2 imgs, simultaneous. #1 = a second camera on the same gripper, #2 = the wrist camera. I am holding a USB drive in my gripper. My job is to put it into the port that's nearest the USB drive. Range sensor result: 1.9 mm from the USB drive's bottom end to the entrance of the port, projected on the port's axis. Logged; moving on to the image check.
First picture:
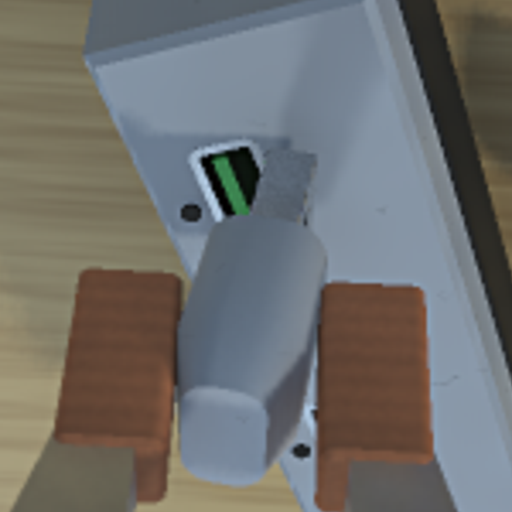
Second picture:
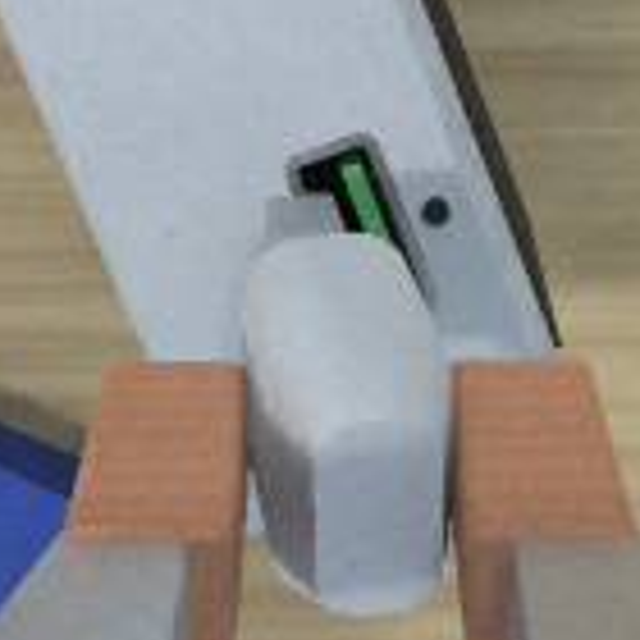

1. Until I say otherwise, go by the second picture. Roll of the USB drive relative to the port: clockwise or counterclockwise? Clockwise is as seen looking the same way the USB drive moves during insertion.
clockwise

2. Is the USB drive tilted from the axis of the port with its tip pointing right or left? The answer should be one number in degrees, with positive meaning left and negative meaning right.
9

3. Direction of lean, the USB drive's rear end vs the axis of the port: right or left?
right

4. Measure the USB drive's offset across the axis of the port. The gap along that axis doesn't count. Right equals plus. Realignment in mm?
4.2 mm

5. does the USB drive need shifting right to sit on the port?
yes

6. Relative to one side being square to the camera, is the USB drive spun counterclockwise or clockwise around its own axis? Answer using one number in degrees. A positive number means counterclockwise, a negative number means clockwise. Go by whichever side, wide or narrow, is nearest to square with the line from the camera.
-16

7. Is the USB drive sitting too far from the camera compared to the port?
Yes
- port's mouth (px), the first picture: (244, 200)
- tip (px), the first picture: (290, 199)
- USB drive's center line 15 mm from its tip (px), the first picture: (259, 311)
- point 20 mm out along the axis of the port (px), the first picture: (234, 356)
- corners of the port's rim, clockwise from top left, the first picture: (197, 156), (249, 144), (289, 241), (239, 251)
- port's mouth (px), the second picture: (362, 236)
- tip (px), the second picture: (299, 277)
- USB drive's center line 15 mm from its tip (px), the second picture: (335, 384)
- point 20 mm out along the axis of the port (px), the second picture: (367, 373)
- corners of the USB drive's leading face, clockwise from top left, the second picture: (264, 196), (331, 191), (333, 355), (268, 361)
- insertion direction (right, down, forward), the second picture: [0.01, -0.23, 0.97]
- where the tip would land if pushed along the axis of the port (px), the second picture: (300, 265)
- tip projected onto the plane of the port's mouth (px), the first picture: (290, 186)

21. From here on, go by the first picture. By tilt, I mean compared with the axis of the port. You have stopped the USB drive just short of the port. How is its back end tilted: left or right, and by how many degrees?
Left, 9°

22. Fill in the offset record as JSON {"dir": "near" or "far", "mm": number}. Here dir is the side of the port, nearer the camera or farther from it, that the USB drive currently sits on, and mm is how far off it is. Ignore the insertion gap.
{"dir": "near", "mm": 2.0}

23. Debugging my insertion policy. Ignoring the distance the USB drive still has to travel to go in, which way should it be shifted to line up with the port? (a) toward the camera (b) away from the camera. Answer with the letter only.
b
